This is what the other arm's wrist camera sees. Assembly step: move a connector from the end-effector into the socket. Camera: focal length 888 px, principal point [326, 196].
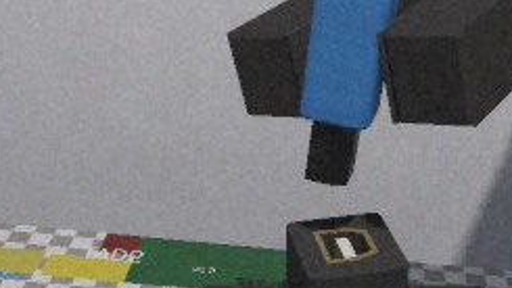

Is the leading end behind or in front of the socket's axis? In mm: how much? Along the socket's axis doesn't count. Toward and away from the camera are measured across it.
Behind, 3.1 mm
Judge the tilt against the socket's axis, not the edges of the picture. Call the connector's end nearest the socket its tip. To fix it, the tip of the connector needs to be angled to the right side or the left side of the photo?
It needs to be angled to the right side.
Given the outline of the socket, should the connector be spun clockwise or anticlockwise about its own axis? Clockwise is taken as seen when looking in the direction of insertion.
Anticlockwise
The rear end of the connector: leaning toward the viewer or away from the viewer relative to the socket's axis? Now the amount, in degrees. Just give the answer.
Away, 2 deg
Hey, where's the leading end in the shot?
[329, 175]
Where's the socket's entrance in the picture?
[346, 244]
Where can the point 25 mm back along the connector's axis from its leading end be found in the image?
[351, 39]
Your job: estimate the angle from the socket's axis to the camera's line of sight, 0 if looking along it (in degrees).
57 deg
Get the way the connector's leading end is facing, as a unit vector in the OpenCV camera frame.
[-0.14, 0.87, 0.48]
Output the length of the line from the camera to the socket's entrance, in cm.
15.9 cm
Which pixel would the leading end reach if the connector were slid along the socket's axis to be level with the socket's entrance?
[328, 234]
